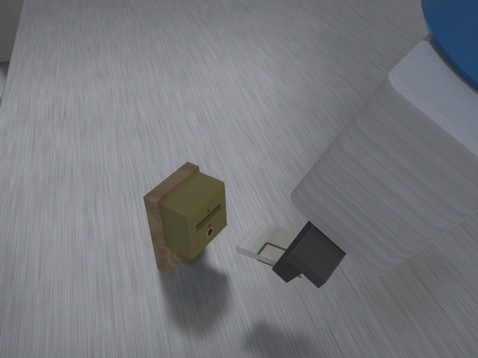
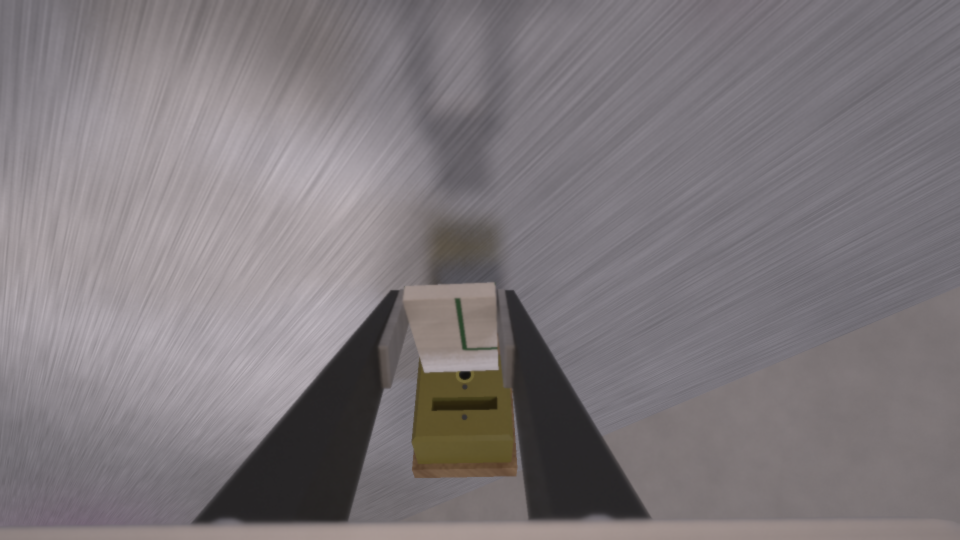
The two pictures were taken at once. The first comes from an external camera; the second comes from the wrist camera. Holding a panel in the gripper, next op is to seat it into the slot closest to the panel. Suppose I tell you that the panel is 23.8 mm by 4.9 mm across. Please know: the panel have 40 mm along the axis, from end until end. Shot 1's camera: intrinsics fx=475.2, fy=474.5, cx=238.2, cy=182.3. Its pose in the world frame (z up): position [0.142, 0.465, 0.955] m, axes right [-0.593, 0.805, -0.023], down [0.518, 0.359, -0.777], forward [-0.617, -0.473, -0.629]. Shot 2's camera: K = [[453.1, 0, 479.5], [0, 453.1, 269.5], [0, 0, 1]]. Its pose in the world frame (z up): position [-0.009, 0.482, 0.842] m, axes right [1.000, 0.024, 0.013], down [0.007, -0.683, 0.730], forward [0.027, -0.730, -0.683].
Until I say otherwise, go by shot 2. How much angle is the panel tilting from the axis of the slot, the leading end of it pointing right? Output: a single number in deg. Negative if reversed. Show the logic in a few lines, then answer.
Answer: Leading end at [461, 364]
30 mm back along its center line: [452, 312]
If it were straight, that would be at [456, 307]
The difference has a component of 4.2 px left
At about 3.63 px/mm, that's 4.2 / 3.63 = 1.2 mm
Its back end leans asin(1.2 / 30) = 2° that way, so its leading end points right
Answer: 2

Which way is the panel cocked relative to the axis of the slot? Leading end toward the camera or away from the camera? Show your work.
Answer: Leading end at [461, 364]
30 mm back along its center line: [452, 312]
If it were straight, that would be at [456, 307]
The difference has a component of 5.0 px toward the camera
At about 2.86 px/mm, that's 5.0 / 2.86 = 1.7 mm
Its back end leans asin(1.7 / 30) = 3° that way, so its leading end points away from the camera
Answer: Away

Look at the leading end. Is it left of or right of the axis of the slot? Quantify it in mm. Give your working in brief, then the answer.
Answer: Leading end at [461, 364], slot at [464, 403]
Gap along the axis ≈ 27.2 mm
Pushed straight in, it lands at [464, 403]
Its miss has a component of 0.0 px right
Scale that way ≈ 2.71 px/mm
Offset = 0.0 / 2.71 = 0.0 mm
Answer: 0.0 mm

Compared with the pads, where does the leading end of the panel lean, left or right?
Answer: Right
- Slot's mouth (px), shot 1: [208, 217]
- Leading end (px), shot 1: [247, 235]
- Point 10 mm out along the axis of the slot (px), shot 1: [222, 223]
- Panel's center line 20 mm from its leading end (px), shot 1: [278, 247]
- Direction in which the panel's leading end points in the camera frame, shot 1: [-0.84, -0.27, 0.47]
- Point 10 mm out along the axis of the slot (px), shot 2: [463, 390]
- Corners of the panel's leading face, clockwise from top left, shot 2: [425, 359], [497, 356], [498, 370], [424, 372]
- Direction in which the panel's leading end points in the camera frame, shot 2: [0.05, 0.64, 0.77]
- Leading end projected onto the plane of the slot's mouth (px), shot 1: [208, 217]
